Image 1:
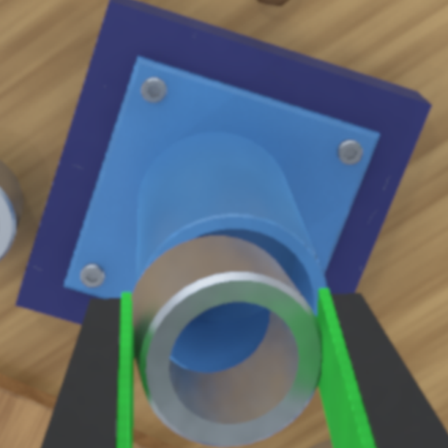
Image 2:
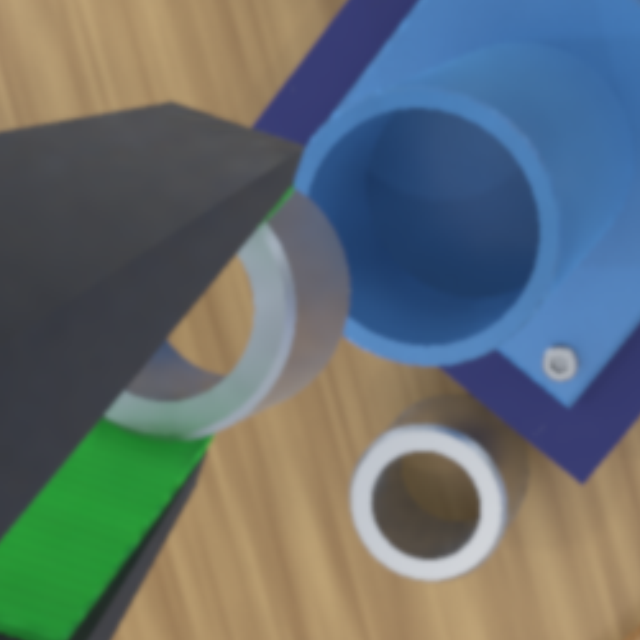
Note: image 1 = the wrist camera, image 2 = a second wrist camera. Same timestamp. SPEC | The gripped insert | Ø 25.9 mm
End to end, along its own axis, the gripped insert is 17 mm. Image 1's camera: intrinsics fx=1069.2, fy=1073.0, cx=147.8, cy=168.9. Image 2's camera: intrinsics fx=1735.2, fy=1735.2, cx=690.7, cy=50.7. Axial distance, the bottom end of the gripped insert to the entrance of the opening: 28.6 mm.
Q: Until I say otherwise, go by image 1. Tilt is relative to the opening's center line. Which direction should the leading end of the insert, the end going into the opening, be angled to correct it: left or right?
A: right
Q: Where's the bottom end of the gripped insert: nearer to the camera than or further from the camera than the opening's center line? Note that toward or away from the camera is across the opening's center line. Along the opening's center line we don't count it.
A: Nearer
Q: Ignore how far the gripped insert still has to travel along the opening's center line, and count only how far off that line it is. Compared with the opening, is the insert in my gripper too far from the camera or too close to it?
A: It's too close to the camera.
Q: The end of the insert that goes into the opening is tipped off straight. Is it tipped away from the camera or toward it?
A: away
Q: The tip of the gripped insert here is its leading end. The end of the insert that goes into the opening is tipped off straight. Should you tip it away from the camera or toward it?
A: toward
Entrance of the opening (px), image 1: [231, 305]
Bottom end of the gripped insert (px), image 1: [211, 317]
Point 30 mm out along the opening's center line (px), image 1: [246, 388]
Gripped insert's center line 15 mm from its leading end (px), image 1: [231, 358]
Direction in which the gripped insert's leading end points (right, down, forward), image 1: [-0.13, -0.25, 0.96]
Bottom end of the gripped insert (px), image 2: [233, 290]
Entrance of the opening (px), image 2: [421, 227]
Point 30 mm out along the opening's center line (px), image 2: [340, 286]
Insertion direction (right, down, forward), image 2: [0.13, -0.10, 0.99]
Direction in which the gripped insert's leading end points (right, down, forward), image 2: [0.13, 0.03, 0.99]
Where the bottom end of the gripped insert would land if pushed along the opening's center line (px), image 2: [323, 234]
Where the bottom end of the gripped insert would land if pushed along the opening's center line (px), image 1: [202, 247]
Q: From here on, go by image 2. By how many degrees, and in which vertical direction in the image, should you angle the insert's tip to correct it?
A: 8° up
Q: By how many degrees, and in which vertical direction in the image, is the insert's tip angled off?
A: 8° down
